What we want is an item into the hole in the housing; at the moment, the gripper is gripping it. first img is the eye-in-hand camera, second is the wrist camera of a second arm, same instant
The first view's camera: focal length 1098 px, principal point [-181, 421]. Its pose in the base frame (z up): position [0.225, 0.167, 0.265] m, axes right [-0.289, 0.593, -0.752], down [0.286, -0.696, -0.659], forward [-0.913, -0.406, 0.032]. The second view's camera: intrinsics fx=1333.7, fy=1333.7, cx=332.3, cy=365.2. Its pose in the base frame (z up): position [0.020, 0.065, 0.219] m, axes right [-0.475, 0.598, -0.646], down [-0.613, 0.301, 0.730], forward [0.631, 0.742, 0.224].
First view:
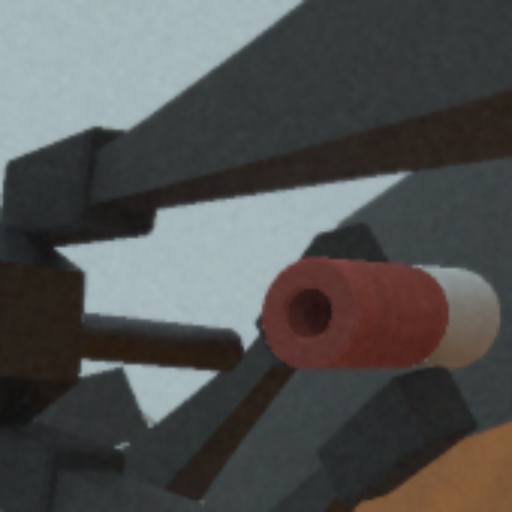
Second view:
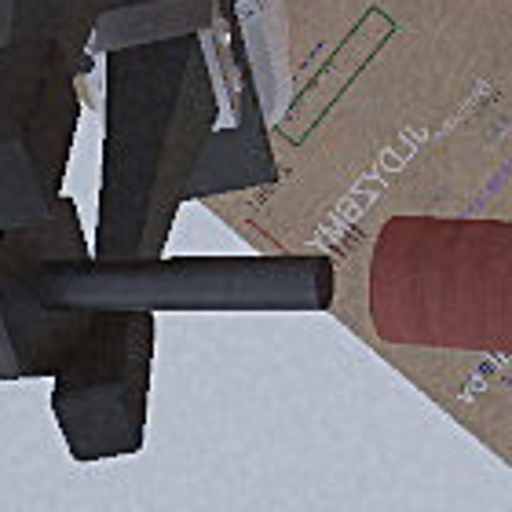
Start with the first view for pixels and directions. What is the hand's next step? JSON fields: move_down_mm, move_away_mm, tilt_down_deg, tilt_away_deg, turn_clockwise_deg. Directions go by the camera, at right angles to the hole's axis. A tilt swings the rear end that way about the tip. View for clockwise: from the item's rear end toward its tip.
{"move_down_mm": -4.2, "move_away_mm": -7.8, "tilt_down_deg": 3, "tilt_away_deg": -3, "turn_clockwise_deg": 0}
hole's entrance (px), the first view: [306, 313]
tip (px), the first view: [225, 350]
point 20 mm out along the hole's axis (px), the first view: [176, 308]
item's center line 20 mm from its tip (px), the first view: [88, 336]
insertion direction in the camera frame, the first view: [0.86, -0.03, 0.51]
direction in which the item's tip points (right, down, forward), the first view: [0.88, 0.04, 0.47]
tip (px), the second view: [324, 282]
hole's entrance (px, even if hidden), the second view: [388, 278]
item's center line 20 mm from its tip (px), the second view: [122, 284]
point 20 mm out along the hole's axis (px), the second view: [195, 264]
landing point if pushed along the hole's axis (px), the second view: [355, 284]
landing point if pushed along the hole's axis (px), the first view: [242, 350]
